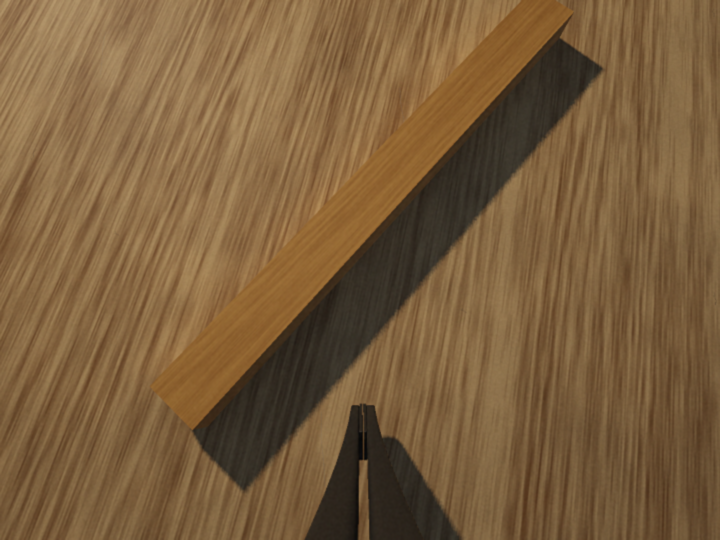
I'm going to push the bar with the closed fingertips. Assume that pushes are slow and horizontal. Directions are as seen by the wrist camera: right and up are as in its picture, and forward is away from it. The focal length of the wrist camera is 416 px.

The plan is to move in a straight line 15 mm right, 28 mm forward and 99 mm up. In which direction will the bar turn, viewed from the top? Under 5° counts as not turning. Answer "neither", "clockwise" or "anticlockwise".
neither

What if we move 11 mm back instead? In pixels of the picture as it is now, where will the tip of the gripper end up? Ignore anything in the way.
[363, 426]

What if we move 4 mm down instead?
[363, 425]
